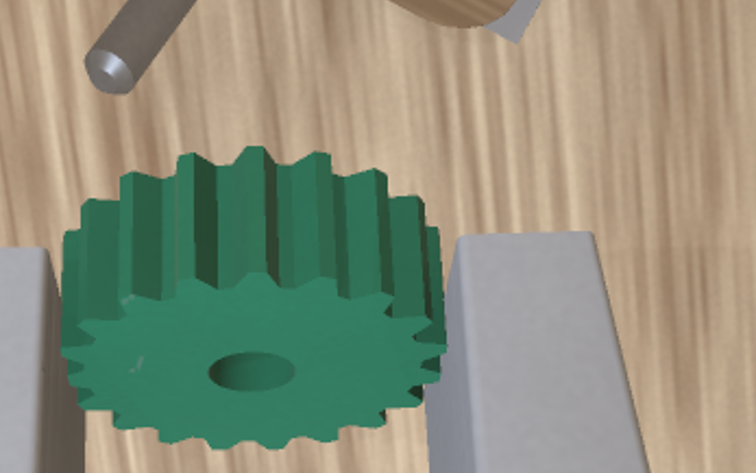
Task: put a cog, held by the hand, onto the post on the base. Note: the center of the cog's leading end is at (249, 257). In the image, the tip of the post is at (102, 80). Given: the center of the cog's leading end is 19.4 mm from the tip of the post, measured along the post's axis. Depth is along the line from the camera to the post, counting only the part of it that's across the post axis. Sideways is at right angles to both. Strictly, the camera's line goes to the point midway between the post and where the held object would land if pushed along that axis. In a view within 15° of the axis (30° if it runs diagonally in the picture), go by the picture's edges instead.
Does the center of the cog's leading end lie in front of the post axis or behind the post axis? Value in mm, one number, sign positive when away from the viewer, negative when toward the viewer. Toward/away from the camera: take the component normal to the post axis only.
-19.0
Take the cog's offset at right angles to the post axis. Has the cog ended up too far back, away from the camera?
No
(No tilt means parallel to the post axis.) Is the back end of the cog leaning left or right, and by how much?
Right, 28°
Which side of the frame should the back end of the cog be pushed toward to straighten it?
Left
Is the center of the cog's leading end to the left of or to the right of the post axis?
Right
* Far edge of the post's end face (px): (98, 89)
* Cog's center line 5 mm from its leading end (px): (250, 316)
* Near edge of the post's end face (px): (107, 72)
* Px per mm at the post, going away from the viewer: 6.8
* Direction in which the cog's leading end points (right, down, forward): [0.00, -0.93, 0.38]
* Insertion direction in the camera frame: [0.47, -0.77, 0.43]
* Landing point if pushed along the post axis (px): (356, 87)
